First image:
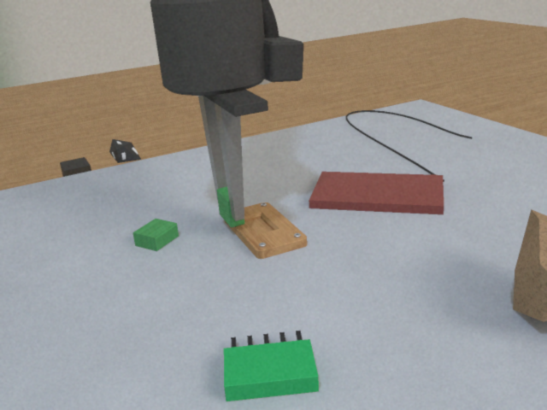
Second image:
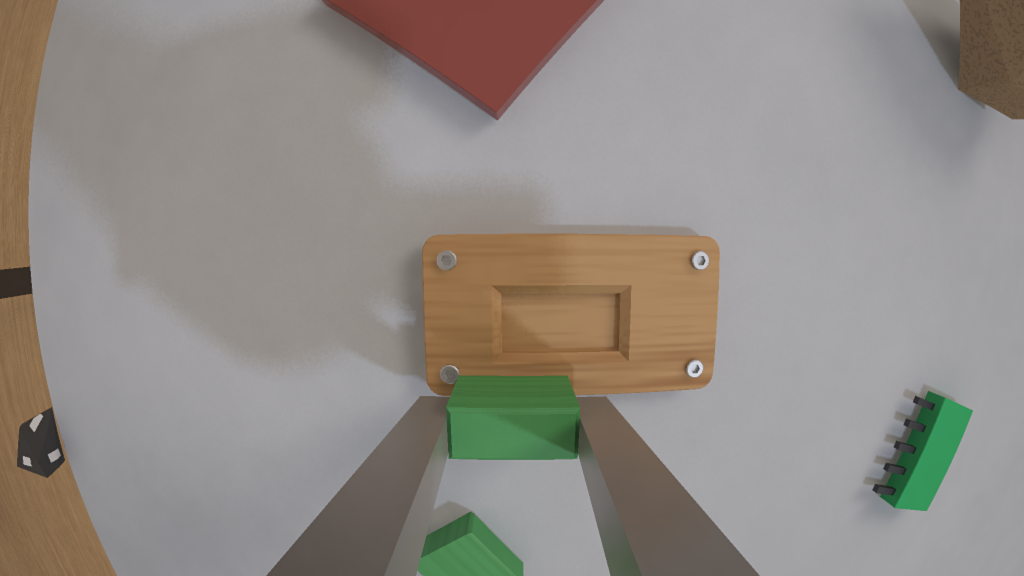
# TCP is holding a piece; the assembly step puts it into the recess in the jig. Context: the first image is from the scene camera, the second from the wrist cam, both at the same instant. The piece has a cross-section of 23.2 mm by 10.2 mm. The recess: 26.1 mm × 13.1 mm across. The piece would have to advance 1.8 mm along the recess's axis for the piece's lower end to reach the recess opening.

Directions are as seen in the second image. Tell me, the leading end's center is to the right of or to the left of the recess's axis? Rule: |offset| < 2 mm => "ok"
left
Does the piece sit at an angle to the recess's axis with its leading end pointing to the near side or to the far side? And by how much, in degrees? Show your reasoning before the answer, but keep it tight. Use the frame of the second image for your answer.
If it were straight, the piece would be seen about 20° from end-on
It's seen about 20° from end-on
Its back end leans 20 - 20 = 0°
Answer: 0 deg
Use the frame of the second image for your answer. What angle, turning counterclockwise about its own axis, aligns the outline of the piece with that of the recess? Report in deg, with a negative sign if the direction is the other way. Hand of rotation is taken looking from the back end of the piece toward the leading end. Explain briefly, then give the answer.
Across its leading end, its midline runs from (463, 396) to (562, 396)
Matched to the recess, that would run from (463, 396) to (562, 396)
So it's rolled about 0°
Answer: 0
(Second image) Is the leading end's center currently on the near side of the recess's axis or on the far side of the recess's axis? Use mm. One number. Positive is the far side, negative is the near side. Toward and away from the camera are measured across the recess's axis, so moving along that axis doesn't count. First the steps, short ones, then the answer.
The second image: leading end at (513, 396), recess at (562, 324)
The first image: leading end at (232, 220), recess at (259, 223)
Let g be the gap along the axis, d the offset away from the second image's camera, and s the offset to the right in the second image
s ≈ -13.4 mm
In the second image it looks 8.4 mm out along the axis: 0.22 g + 0.92 d + 0.31 s = 8.4
In the first image it looks 3.6 mm out along the axis: 0.9 g - 0.23 d - 0.38 s = 3.6
Solving: g = 1.7 mm, d = 13.2 mm
Answer: 13.2
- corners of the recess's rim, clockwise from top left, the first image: (243, 218), (260, 213), (275, 228), (257, 233)
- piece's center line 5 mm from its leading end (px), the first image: (231, 213)
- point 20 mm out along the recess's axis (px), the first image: (256, 196)
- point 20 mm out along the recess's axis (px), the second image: (574, 346)
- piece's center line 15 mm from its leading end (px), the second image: (513, 424)
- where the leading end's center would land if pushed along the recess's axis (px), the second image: (513, 394)
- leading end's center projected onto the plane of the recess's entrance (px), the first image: (232, 222)
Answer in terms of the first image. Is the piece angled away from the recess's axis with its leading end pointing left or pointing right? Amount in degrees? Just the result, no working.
0 deg
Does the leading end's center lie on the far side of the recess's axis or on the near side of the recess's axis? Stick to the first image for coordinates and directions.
far side
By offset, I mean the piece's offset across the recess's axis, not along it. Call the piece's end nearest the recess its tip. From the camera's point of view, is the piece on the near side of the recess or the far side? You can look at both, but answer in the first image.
The far side.
